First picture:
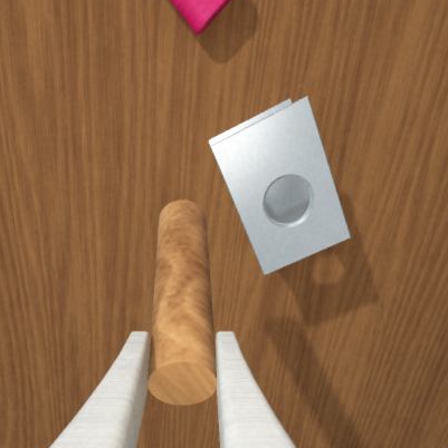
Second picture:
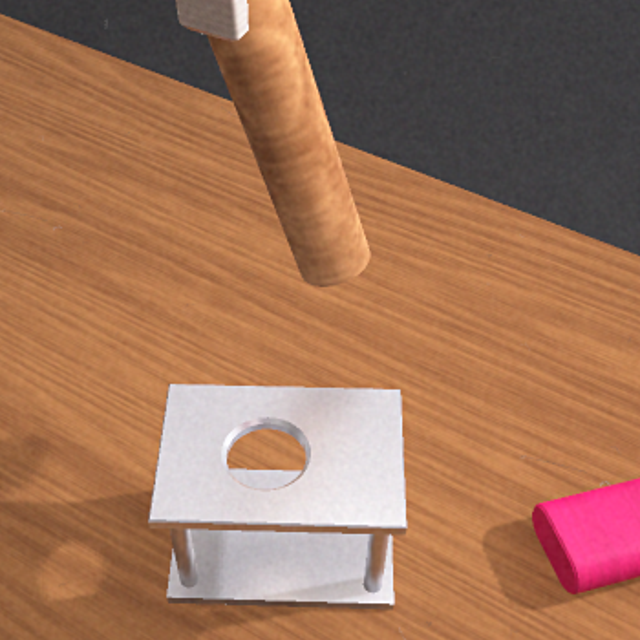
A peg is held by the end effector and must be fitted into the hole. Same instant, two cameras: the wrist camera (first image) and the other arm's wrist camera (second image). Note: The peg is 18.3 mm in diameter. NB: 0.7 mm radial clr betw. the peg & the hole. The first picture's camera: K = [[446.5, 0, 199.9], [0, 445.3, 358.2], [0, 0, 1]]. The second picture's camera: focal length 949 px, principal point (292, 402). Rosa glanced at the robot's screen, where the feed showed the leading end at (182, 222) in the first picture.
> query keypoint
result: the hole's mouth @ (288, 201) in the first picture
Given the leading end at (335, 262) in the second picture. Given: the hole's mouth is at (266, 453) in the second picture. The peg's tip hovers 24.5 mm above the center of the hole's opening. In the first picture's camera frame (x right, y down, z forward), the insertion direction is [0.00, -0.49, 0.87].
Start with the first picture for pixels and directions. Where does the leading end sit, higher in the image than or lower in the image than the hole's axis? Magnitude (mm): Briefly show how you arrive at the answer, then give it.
Leading end at (182, 222), hole at (288, 201)
Gap along the axis ≈ 24.5 mm
Pushed straight in, it lands at (184, 209)
Its miss has a component of 8.0 px toward the bottom of the picture
Scale that way ≈ 2.43 px/mm
Offset = 8.0 / 2.43 = 3.3 mm
Answer: lower, 3.3 mm

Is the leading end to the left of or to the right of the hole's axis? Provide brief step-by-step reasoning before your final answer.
Leading end at (182, 222), hole at (288, 201)
Gap along the axis ≈ 24.5 mm
Pushed straight in, it lands at (184, 209)
Its miss has a component of 103.5 px to the left
Scale that way ≈ 2.34 px/mm
Offset = 103.5 / 2.34 = 44.2 mm
Answer: left

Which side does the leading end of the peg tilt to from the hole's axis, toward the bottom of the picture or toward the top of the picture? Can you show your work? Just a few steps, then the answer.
Leading end at (182, 222)
50 mm back along its center line: (182, 309)
If it were straight, that would be at (176, 260)
The difference has a component of 52.2 px toward the bottom of the picture
At about 3.22 px/mm, that's 52.2 / 3.22 = 16.2 mm
Its rear end leans asin(16.2 / 50) = 19° that way, so its leading end points toward the top of the picture
Answer: up

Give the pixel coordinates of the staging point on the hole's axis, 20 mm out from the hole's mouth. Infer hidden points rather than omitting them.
(297, 210)

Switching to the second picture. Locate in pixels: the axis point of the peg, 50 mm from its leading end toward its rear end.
(270, 82)

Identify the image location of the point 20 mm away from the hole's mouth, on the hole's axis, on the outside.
(263, 402)

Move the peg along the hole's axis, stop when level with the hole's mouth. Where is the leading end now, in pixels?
(332, 329)

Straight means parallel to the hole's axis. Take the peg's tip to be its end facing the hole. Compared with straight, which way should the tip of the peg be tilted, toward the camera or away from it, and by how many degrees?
Away from the camera, 7°
